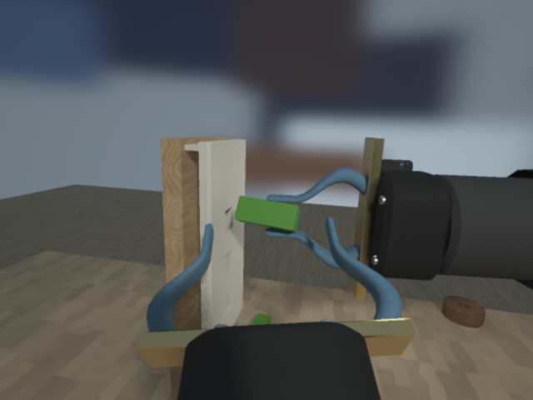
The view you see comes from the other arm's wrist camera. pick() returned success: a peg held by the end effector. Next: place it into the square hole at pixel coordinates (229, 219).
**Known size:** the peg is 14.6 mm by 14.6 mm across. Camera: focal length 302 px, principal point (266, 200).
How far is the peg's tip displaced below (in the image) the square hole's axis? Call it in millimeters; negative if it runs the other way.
-7
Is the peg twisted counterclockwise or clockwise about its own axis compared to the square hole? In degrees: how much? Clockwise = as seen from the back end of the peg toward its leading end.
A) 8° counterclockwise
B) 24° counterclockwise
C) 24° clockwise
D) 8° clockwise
C
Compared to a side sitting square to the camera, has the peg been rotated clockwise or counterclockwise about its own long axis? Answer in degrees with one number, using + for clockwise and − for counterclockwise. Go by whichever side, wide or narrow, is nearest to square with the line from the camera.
7
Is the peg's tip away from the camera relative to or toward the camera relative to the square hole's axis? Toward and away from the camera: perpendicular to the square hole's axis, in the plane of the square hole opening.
Toward
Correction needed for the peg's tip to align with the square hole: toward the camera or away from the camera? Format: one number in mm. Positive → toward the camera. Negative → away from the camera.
-13
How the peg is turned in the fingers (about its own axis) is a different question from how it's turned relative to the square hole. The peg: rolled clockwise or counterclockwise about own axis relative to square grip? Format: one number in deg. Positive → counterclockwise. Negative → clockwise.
-24
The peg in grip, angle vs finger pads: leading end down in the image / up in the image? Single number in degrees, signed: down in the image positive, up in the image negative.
-5
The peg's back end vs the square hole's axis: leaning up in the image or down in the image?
Down
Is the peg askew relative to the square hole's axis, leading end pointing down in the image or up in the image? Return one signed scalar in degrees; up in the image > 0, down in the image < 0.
5
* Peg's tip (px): (239, 208)
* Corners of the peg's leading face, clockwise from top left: (239, 196), (245, 200), (240, 221), (234, 217)
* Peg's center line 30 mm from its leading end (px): (286, 217)
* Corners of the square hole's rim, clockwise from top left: (225, 211), (232, 205), (232, 226), (225, 234)
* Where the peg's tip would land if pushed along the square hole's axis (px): (223, 207)
